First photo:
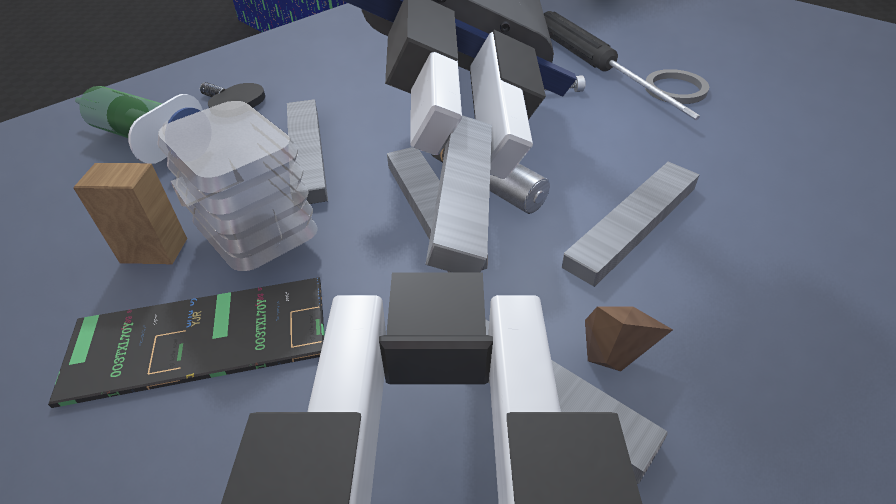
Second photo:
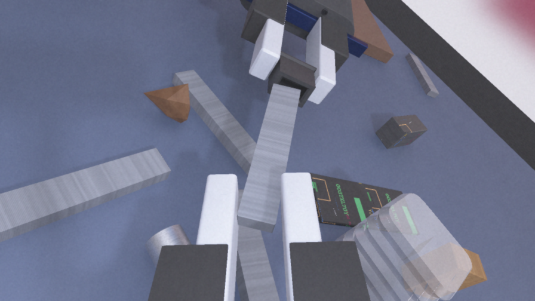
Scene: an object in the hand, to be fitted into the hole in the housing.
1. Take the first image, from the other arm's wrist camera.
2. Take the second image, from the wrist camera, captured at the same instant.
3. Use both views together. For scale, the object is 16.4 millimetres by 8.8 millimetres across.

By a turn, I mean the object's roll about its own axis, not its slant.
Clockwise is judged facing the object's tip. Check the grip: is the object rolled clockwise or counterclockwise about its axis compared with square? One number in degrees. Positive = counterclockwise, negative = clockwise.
9
